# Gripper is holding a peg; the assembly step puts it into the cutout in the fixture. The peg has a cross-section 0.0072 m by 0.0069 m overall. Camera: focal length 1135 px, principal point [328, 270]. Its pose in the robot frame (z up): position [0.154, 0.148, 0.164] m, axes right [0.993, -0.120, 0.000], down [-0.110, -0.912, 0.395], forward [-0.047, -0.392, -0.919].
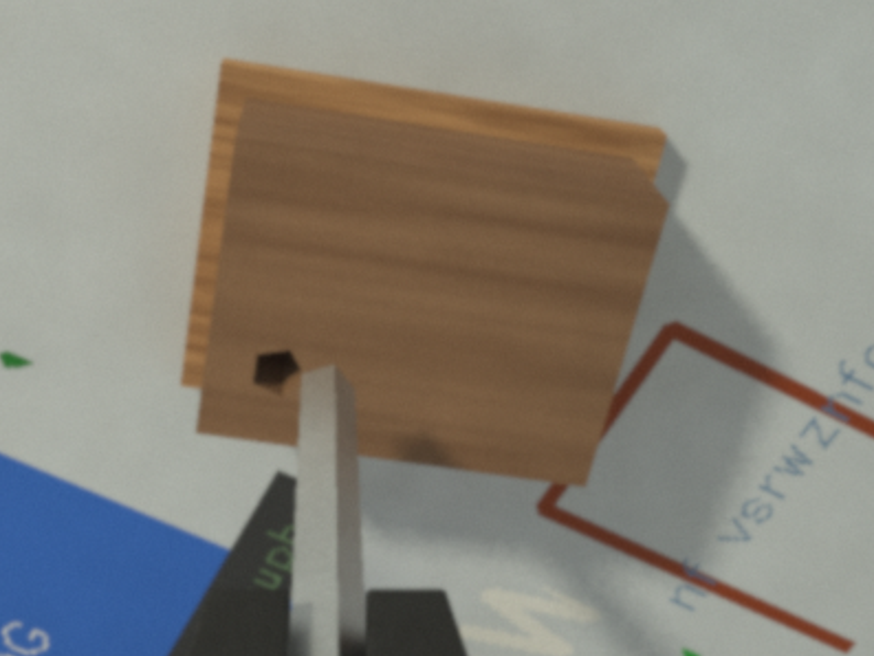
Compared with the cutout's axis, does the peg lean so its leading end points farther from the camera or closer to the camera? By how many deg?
0 degrees
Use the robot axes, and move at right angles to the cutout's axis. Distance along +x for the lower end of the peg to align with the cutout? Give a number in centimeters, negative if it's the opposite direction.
-0.72
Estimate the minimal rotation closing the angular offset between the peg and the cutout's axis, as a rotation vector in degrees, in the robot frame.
[0, 0, 0]
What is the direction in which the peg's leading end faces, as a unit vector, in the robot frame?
[0.00, 0.00, -1.00]
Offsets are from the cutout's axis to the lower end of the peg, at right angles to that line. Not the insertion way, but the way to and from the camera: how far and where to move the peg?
4.2 mm farther from the camera
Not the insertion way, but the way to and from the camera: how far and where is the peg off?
4.2 mm too close to the camera
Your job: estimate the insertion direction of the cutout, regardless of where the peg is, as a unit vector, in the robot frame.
[0.00, 0.00, -1.00]
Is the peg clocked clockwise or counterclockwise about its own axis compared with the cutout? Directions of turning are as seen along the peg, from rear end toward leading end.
counterclockwise
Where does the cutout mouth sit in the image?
[277, 372]
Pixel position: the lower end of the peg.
[325, 389]
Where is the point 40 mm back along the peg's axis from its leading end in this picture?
[324, 593]
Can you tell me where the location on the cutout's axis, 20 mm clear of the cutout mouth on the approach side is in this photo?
[270, 449]
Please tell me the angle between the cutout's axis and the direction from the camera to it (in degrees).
28 degrees
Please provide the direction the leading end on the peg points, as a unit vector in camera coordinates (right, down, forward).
[0.00, -0.39, 0.92]
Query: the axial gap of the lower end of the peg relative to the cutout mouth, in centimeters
1.17 cm
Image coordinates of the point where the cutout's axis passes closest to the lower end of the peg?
[273, 415]
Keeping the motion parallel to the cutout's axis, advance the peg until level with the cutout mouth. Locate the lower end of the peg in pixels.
[325, 347]
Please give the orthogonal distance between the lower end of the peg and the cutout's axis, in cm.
0.78 cm
